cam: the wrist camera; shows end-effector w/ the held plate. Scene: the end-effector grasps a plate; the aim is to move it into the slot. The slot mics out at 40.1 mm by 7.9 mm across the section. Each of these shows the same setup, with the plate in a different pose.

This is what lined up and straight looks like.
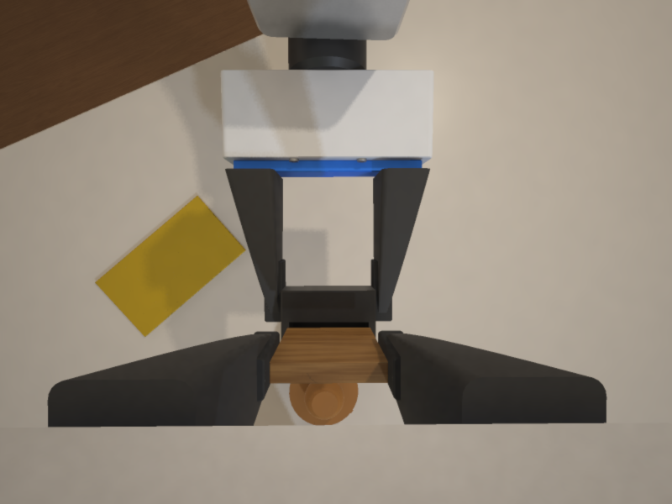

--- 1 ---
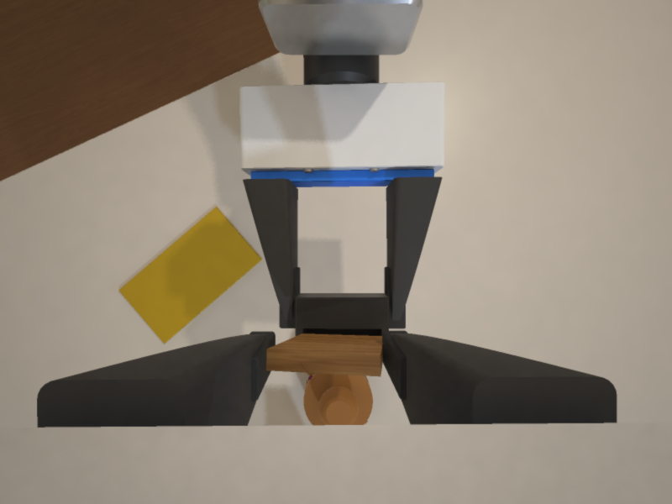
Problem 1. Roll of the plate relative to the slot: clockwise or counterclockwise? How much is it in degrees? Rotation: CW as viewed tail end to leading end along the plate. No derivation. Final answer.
0°
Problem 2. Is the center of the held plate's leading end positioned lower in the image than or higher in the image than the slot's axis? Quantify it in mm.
higher, 0.1 mm
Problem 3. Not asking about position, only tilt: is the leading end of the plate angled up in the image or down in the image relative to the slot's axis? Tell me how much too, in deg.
down, 6°
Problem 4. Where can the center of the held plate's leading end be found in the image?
(342, 342)

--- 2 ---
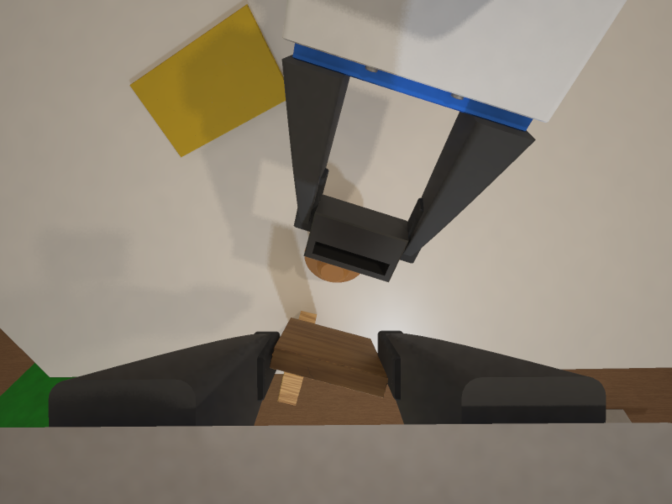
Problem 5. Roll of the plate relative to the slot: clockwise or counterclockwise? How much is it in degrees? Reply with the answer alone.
counterclockwise, 2°
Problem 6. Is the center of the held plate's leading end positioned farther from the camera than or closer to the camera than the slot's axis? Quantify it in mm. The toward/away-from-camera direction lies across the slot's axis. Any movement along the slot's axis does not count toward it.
farther, 22.1 mm
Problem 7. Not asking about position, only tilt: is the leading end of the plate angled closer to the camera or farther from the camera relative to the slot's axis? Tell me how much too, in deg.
farther, 33°
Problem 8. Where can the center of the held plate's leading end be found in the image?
(328, 335)

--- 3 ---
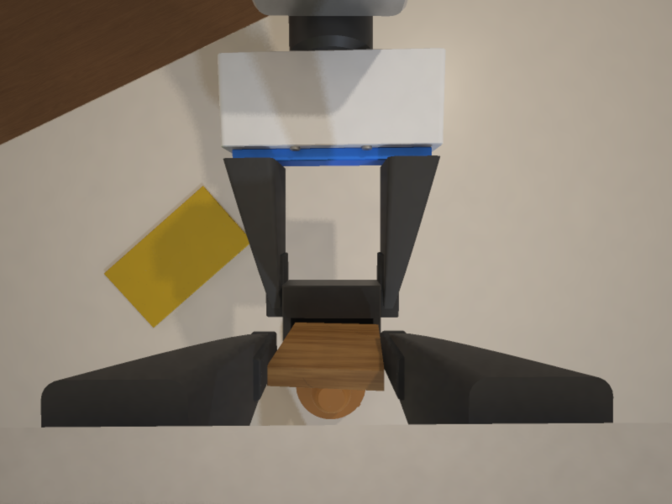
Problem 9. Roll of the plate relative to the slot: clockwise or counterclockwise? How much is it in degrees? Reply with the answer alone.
0°
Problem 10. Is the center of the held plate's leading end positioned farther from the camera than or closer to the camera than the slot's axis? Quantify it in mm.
farther, 0.8 mm
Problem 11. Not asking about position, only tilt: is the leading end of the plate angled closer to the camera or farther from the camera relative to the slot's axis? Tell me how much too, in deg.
closer, 3°
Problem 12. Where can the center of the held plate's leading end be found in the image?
(336, 330)

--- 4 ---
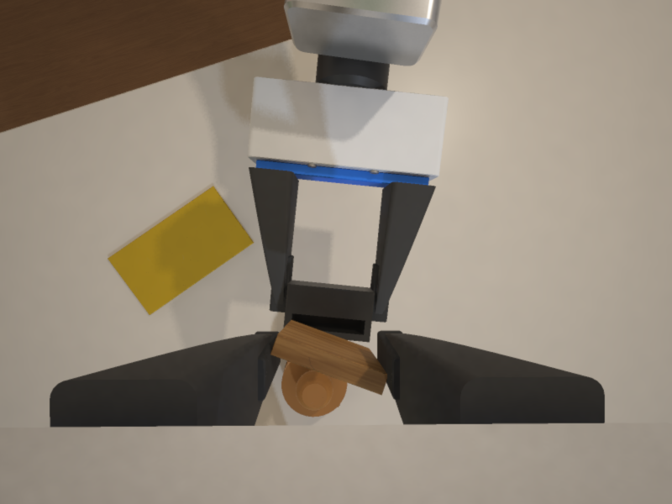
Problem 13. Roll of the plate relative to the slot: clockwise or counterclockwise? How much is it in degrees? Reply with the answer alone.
clockwise, 14°
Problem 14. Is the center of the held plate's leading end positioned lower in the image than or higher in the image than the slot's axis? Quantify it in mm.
lower, 2.4 mm
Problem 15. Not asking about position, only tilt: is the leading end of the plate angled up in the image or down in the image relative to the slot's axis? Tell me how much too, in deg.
down, 7°
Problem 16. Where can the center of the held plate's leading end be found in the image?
(327, 341)

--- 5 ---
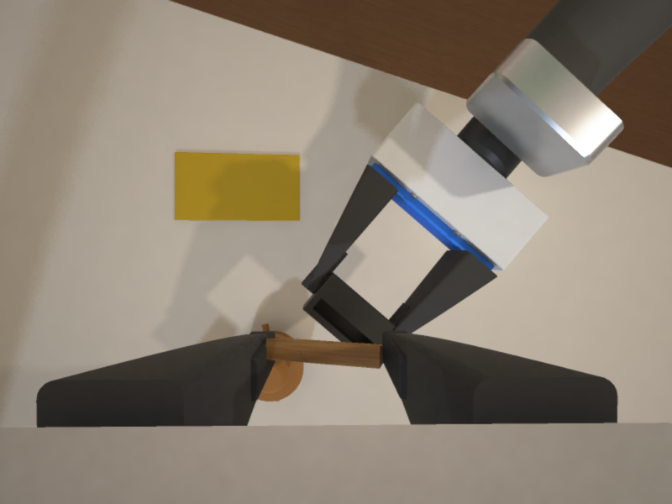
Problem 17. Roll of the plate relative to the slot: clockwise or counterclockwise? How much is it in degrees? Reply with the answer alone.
counterclockwise, 38°
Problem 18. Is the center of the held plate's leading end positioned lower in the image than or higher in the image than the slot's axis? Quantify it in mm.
lower, 4.6 mm
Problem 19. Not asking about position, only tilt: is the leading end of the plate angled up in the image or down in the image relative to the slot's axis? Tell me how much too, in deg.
down, 13°
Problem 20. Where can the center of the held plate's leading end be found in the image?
(342, 349)

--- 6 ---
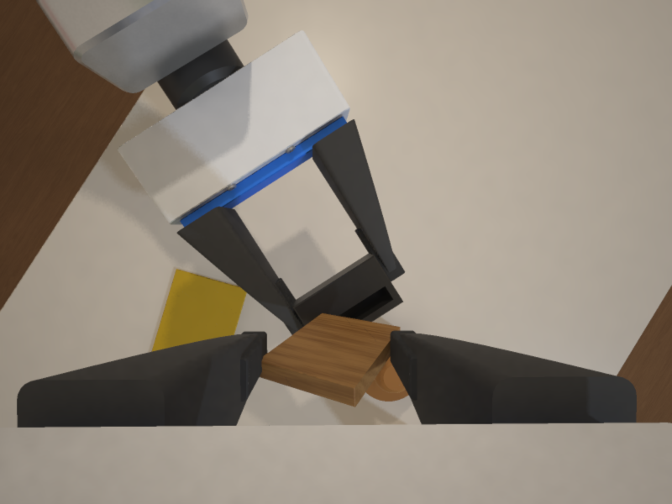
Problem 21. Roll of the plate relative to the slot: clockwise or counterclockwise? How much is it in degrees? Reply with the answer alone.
clockwise, 32°
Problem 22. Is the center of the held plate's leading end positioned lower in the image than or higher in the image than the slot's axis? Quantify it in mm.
lower, 3.2 mm
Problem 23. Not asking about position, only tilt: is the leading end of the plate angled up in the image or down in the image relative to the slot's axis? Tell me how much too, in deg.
up, 10°
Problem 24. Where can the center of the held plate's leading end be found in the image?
(359, 326)

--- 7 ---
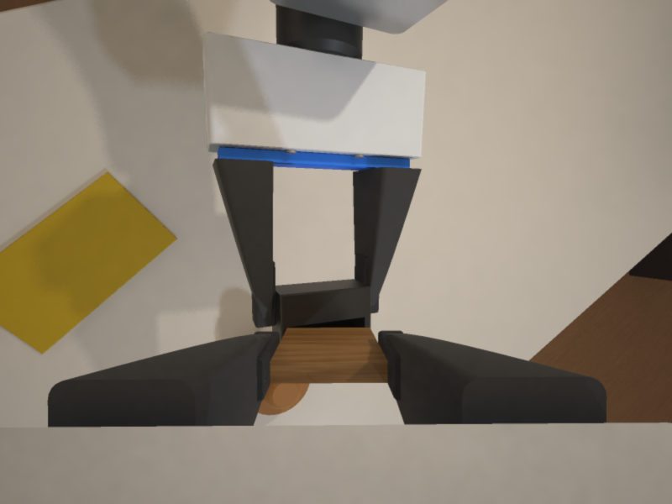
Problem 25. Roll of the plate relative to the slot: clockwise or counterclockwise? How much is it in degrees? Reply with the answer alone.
clockwise, 1°
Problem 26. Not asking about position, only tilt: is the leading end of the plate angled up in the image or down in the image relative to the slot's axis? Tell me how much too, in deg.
down, 5°
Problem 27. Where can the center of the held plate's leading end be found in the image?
(328, 335)
